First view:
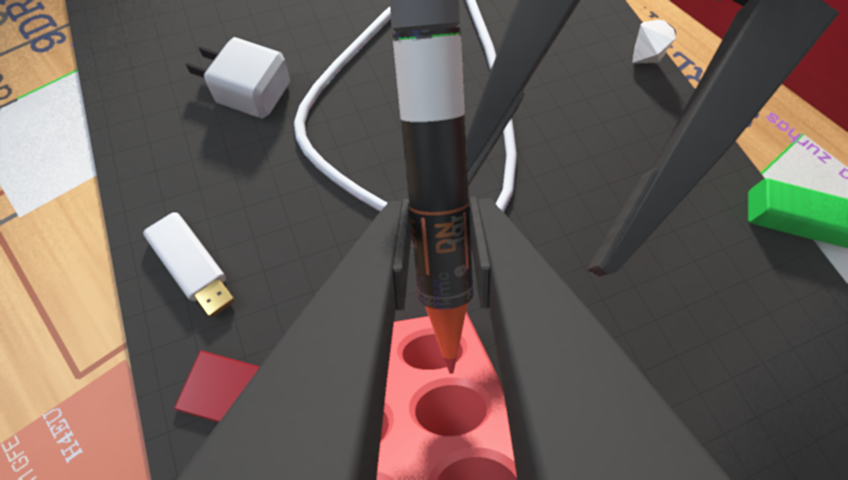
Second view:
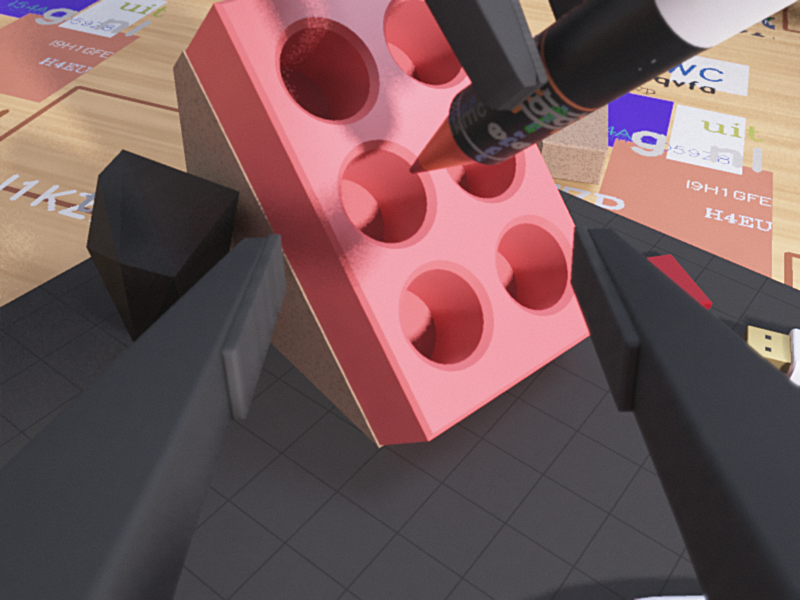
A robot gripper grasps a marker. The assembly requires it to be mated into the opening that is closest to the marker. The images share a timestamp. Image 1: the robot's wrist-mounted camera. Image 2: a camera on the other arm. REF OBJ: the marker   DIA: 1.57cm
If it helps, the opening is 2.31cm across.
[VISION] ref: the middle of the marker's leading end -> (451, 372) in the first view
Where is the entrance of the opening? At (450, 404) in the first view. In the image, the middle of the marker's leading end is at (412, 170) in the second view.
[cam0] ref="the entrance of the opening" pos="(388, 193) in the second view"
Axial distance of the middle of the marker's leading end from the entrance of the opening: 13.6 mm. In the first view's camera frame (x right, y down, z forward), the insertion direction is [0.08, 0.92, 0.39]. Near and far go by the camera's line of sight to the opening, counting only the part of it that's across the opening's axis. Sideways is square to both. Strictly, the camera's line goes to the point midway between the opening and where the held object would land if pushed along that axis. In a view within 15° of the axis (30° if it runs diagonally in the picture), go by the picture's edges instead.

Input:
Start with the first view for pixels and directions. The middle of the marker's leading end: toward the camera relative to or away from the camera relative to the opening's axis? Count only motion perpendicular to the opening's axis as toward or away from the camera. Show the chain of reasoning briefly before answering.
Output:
The first view: leading end at (451, 372), opening at (450, 404)
The second view: leading end at (412, 170), opening at (388, 193)
Let g be the gap along the axis, d the offset away from the first view's camera, and s the offset to the right in the first view
s ≈ 1.1 mm
In the first view it looks 9.3 mm out along the axis: 0.74 g + 0.67 d = 9.3
In the second view it looks -1.5 mm across the axis (down is positive): 0.96 d - 0.3 s = -1.5
Solving: g = 13.7 mm, d = -1.2 mm
So: toward
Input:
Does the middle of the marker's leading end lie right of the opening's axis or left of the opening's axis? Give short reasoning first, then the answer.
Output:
Leading end at (451, 372), opening at (450, 404)
Gap along the axis ≈ 13.6 mm
Pushed straight in, it lands at (454, 407)
Its miss has a component of 3.5 px right
Scale that way ≈ 3.15 px/mm
Offset = 3.5 / 3.15 = 1.1 mm
So: right
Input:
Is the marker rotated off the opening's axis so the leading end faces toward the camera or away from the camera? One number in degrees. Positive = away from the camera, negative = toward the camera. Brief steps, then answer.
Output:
If it were straight, the marker would be seen about 52° from end-on
It's seen about 52° from end-on
Its back end leans 52 - 52 = 0°
So: 0
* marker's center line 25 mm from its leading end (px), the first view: (446, 301)
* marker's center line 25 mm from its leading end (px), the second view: (477, 129)
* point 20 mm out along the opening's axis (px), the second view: (433, 165)
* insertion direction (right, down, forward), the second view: [-0.49, 0.19, 0.85]
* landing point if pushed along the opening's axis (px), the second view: (383, 189)
